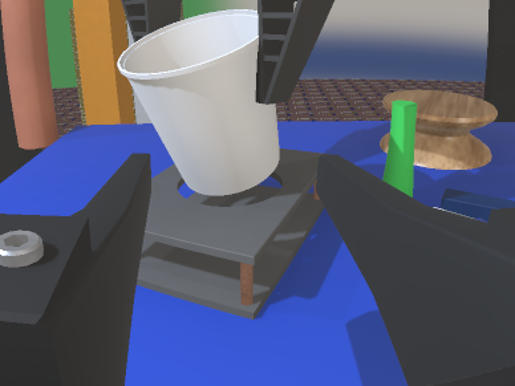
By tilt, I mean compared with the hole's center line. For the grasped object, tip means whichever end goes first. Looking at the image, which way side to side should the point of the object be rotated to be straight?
Left
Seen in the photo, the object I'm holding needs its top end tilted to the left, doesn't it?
No
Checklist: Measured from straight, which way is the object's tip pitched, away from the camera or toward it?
The tip is pitched 14° away from the camera.
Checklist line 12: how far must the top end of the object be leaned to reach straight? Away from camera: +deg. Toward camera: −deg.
14°
